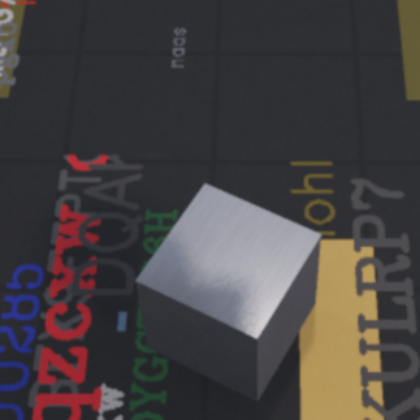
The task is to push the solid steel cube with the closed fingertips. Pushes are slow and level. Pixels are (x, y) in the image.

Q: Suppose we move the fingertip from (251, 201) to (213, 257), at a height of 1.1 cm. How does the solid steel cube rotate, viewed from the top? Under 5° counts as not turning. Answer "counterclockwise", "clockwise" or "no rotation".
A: counterclockwise

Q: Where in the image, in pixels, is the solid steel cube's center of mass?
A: (231, 292)

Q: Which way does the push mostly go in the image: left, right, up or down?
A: down
